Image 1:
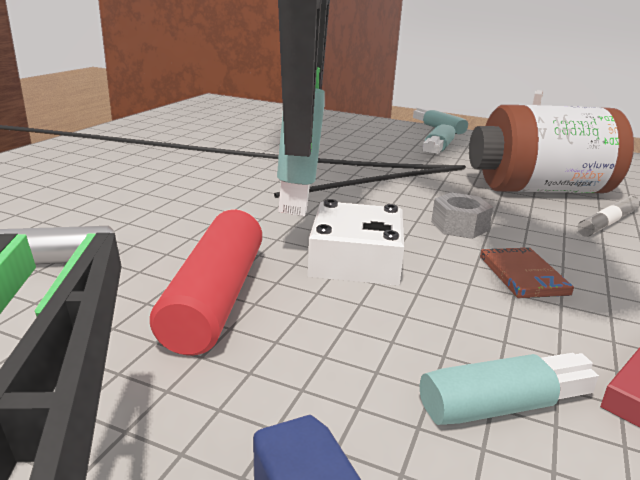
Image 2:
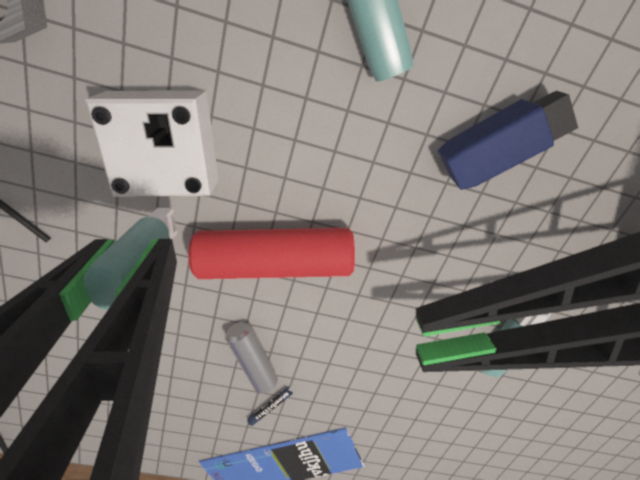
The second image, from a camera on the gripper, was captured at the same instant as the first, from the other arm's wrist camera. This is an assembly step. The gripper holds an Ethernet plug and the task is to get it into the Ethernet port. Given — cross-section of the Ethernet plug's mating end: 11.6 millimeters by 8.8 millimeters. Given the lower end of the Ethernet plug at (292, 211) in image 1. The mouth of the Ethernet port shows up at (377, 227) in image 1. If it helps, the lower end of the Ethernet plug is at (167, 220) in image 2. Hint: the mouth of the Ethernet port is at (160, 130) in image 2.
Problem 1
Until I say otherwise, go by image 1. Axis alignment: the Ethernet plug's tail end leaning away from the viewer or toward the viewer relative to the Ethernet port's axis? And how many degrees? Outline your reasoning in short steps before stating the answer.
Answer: If it were straight, the Ethernet plug would be seen about 67° from end-on
It's seen about 68° from end-on
Its tail end leans 68 - 67 = 1° away from the viewer, so its leading end points toward the viewer
Answer: Away, 1°
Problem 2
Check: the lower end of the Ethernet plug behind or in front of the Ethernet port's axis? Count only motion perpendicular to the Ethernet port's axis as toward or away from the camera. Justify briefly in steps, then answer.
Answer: Image 1: leading end at (292, 211), Ethernet port at (377, 227)
Image 2: leading end at (167, 220), Ethernet port at (160, 130)
Let g be the gap along the axis, d the offset away from image 1's camera, and s the offset to the right in image 1
s ≈ -37.0 mm
In image 1 it looks 3.1 mm out along the axis: 0.91 g + 0.4 d + 0.03 s = 3.1
In image 2 it looks 22.7 mm out along the axis: 0.41 g + 0.79 d - 0.46 s = 22.7
Solving: g = 1.9 mm, d = 6.2 mm
Answer: Behind
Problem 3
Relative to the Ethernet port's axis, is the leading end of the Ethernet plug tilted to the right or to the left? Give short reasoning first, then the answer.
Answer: Leading end at (292, 211)
20 mm back along its center line: (297, 168)
If it were straight, that would be at (293, 168)
The difference has a component of 3.3 px to the right
At about 2.36 px/mm, that's 3.3 / 2.36 = 1.4 mm
Its tail end leans asin(1.4 / 20) = 4° that way, so its leading end points to the left
Answer: Left
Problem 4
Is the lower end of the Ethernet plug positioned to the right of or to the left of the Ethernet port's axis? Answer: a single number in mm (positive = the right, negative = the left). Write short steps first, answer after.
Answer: Leading end at (292, 211), Ethernet port at (377, 227)
Gap along the axis ≈ 2.0 mm
Pushed straight in, it lands at (292, 216)
Its miss has a component of 85.3 px to the left
Scale that way ≈ 2.31 px/mm
Offset = 85.3 / 2.31 = 36.9 mm
Answer: -36.9
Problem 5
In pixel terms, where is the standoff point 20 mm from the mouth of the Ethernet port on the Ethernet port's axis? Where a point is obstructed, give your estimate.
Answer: (381, 183)
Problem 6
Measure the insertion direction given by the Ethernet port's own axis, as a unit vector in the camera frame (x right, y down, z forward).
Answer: [-0.05, 0.90, 0.42]
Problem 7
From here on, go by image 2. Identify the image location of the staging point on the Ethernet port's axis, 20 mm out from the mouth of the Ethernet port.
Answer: (141, 145)
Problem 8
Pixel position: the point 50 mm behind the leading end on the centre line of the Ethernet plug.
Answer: (110, 284)
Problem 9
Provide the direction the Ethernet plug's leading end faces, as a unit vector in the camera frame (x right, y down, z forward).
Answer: [0.01, -0.44, 0.90]
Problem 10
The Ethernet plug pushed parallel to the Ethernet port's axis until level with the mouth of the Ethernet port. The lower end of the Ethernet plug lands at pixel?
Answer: (169, 218)
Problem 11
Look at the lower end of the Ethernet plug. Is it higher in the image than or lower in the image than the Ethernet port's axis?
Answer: Lower
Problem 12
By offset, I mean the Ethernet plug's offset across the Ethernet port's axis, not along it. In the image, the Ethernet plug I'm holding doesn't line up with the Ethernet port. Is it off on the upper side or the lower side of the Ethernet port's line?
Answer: lower
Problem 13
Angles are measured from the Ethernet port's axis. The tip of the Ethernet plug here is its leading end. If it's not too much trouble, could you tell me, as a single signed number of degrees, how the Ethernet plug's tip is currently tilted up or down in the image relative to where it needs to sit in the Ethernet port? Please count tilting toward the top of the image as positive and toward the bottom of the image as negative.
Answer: -4°
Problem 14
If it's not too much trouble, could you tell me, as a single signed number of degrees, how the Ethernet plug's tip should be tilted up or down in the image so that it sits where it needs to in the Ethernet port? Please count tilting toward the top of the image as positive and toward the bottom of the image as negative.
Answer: +4°
